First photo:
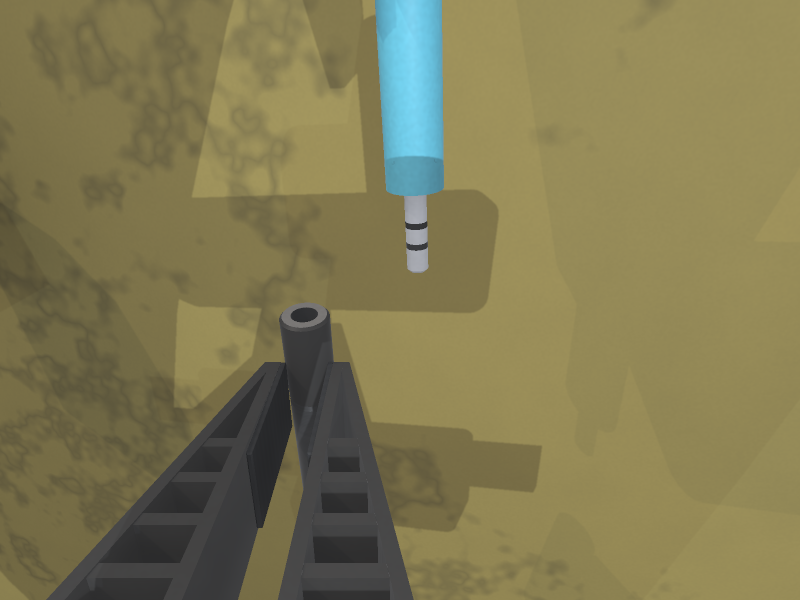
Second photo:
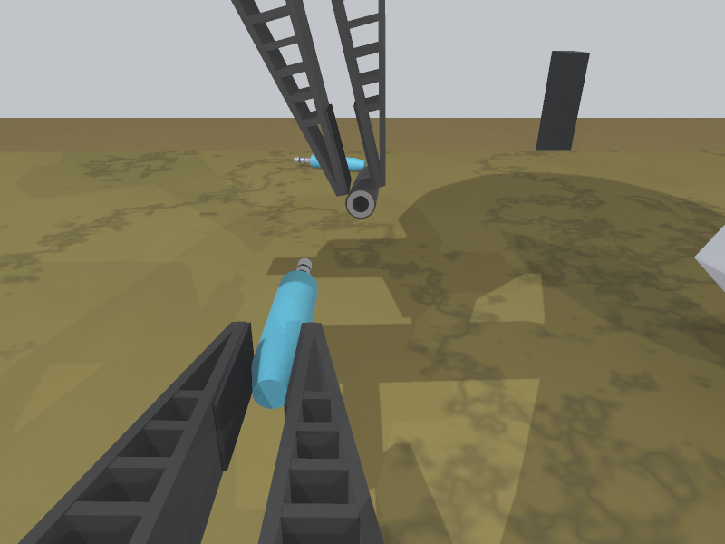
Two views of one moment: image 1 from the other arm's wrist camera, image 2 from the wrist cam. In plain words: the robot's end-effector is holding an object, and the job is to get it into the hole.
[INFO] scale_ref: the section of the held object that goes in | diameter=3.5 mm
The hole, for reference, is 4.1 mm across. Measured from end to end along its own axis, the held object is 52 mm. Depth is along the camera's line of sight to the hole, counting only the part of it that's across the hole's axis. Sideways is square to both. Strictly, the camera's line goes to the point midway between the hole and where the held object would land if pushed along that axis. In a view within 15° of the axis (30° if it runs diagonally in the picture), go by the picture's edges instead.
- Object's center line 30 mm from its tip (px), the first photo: (411, 77)
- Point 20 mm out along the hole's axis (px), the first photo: (290, 187)
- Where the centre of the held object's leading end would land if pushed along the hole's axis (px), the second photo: (306, 262)

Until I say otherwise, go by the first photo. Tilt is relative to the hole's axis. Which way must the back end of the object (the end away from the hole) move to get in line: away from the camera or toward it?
Toward it

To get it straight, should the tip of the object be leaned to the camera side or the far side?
Lean it 5.6° to the far side.
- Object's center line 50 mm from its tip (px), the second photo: (272, 386)
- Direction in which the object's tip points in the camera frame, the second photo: [0.00, -0.42, 0.91]
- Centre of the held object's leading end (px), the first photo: (417, 270)

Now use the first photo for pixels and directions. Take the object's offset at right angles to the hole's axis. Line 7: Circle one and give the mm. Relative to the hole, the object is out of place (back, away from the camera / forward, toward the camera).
Back, away from the camera, 10.4 mm
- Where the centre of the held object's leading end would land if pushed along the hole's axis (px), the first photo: (417, 276)

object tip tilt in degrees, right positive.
2.3

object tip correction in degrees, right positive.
-2.3
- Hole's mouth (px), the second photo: (360, 204)
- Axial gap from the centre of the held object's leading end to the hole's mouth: 1.1 mm
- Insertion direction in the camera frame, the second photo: [0.07, -0.34, 0.94]
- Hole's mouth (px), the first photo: (304, 314)
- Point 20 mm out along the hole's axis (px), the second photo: (353, 224)
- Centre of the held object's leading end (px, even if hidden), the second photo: (305, 263)

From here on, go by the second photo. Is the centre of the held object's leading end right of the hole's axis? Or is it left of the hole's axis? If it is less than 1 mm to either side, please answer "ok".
Left

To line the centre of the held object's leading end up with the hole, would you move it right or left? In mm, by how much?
Right, 6.3 mm
